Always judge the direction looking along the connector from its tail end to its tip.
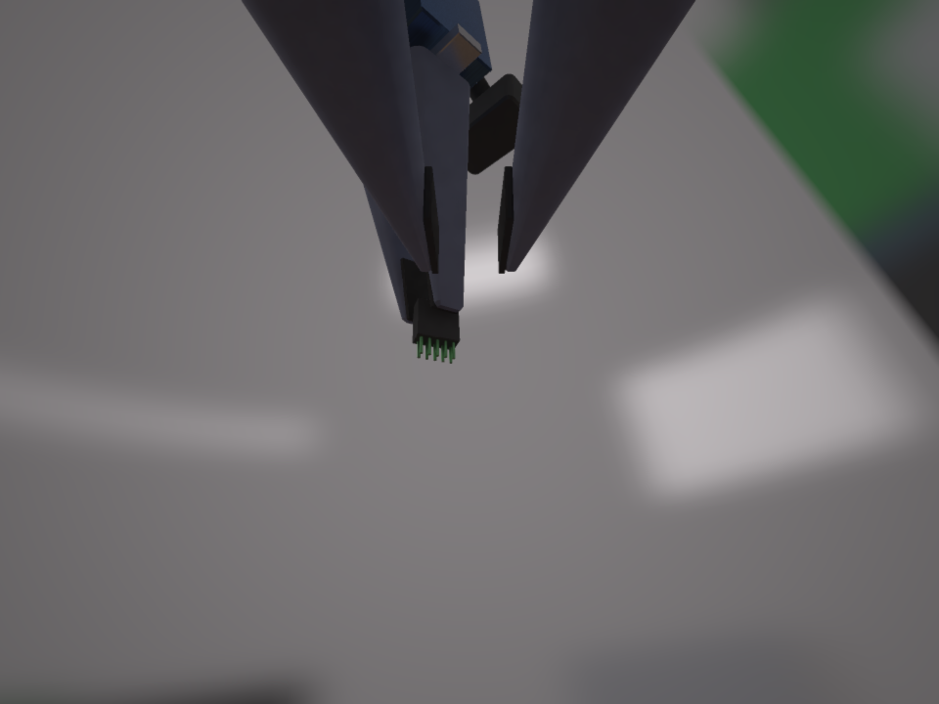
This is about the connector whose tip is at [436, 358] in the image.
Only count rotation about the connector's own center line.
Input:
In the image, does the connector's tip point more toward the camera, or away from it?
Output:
Toward
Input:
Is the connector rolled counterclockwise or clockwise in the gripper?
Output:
Clockwise
